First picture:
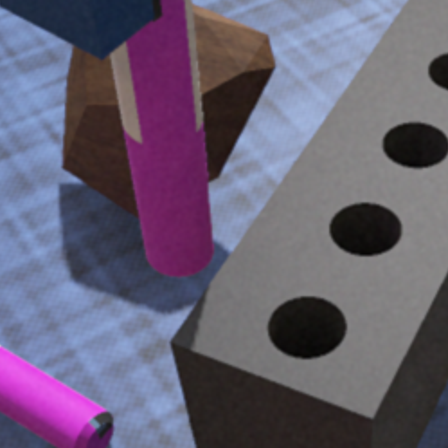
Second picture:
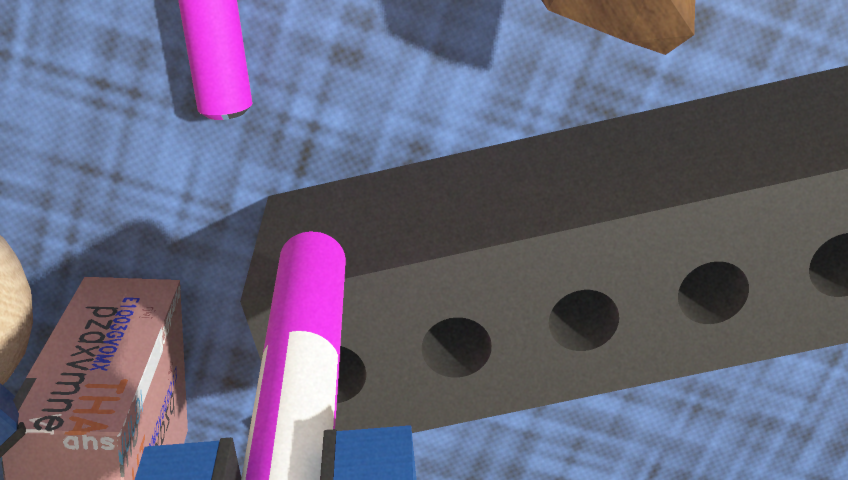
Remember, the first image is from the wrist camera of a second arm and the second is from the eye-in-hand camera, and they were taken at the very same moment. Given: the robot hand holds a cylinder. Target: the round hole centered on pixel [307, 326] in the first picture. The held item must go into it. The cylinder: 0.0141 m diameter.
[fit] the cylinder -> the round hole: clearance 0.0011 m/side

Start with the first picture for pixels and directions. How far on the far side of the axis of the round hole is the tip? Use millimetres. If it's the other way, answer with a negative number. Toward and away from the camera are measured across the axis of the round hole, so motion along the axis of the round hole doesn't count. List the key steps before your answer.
The first picture: tip at (181, 256), round hole at (307, 326)
The second picture: tip at (313, 255), round hole at (331, 374)
Let g be the gap along the axis, d the offset away from the first picture's camera, and s the offset to the right in the first picture
s ≈ -23.9 mm
In the first picture it looks 16.4 mm out along the axis: 0.61 g + 0.79 d + 0.08 s = 16.4
In the second picture it looks -25.3 mm out along the axis: 0.55 g - 0.67 d + 0.5 s = -25.3
Solving: g = 2.0 mm, d = 21.6 mm
=> +21.6
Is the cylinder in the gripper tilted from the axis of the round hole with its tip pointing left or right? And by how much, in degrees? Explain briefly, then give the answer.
Tip at (181, 256)
50 mm back along its center line: (156, 68)
If it were straight, that would be at (140, 60)
The difference has a component of 14.6 px right
At about 5.95 px/mm, that's 14.6 / 5.95 = 2.5 mm
Its back end leans asin(2.5 / 50) = 3° that way, so its tip points left
=> Left, 3°
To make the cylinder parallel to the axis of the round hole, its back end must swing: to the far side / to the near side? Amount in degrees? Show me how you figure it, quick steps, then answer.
If it were straight, the cylinder would be seen about 43° from end-on
It's seen about 40° from end-on
Its back end leans 43 - 40 = 3° to the near side, so its tip points to the far side
=> Far side, 3°
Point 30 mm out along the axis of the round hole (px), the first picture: (301, 224)
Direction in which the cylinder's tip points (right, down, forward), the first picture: [-0.08, 0.56, 0.83]
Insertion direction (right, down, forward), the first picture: [-0.02, 0.59, 0.81]
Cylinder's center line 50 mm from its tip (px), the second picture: (296, 401)
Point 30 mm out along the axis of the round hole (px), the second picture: (324, 454)
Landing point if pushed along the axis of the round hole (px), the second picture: (313, 251)
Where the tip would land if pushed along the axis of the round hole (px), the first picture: (182, 262)
